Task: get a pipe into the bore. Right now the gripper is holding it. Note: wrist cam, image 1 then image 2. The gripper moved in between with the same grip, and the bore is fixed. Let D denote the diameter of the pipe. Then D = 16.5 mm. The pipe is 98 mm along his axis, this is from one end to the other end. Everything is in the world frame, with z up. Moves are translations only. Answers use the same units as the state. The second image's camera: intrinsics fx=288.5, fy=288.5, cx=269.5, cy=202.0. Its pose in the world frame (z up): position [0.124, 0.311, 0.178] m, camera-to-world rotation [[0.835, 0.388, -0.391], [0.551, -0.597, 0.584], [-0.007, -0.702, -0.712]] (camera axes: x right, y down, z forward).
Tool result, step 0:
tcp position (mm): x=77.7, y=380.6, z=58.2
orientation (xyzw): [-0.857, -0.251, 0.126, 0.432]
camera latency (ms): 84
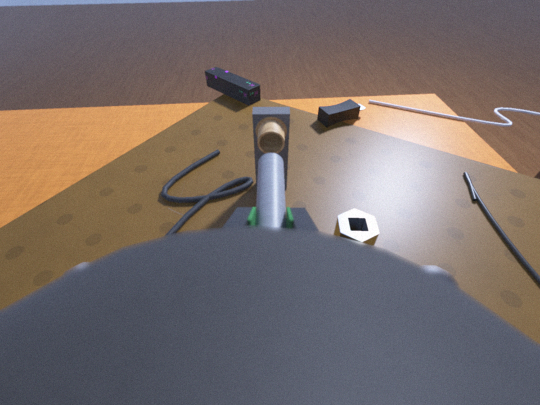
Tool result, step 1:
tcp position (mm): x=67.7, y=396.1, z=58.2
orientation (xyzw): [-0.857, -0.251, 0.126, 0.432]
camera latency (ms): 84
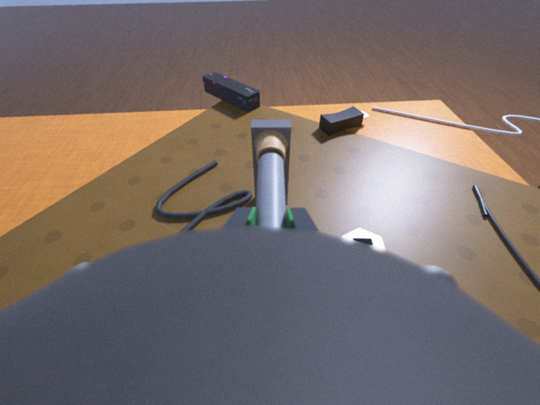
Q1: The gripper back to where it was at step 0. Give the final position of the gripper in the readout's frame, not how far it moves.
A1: x=77.7, y=380.6, z=58.2
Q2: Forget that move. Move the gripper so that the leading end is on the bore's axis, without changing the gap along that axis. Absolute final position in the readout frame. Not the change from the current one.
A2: x=67.7, y=396.1, z=58.2
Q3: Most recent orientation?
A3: [-0.857, -0.251, 0.126, 0.432]
